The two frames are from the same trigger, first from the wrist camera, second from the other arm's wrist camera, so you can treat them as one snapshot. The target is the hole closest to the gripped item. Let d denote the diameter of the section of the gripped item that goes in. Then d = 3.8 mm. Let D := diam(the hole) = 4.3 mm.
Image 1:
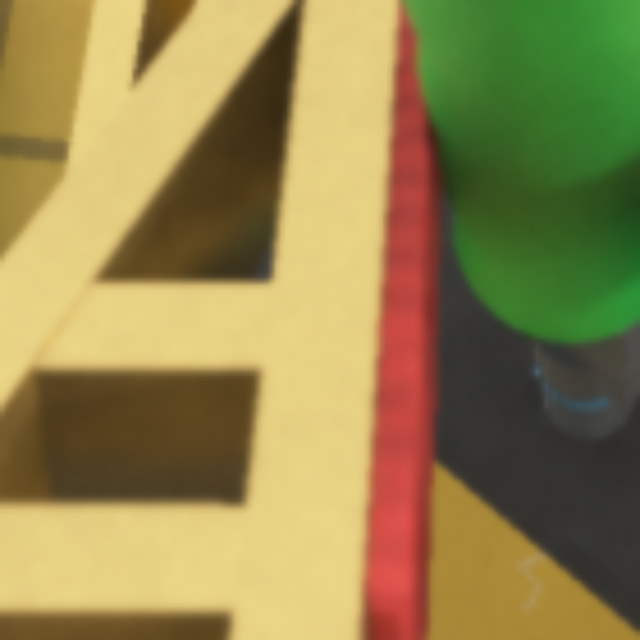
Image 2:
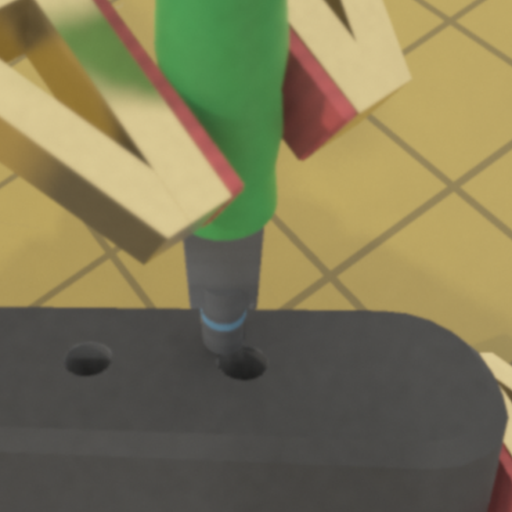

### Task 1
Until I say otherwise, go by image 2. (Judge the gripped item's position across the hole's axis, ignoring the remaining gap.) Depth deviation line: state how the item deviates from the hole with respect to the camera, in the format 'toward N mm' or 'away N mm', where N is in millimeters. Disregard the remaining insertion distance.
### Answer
away 2.4 mm
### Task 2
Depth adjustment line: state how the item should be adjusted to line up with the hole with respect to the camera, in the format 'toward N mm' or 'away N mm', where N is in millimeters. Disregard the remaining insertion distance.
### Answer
toward 2.4 mm
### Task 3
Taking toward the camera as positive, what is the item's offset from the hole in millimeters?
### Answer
-2.4 mm
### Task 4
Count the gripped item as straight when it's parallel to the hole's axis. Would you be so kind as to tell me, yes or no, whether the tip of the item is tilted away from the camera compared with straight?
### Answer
Yes
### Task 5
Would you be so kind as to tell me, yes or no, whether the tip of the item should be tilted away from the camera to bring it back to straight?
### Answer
No
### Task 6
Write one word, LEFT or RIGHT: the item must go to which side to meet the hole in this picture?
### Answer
RIGHT
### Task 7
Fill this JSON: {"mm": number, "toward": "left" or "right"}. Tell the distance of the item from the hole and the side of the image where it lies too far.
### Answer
{"mm": 1.7, "toward": "left"}
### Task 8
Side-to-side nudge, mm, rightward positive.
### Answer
1.7 mm
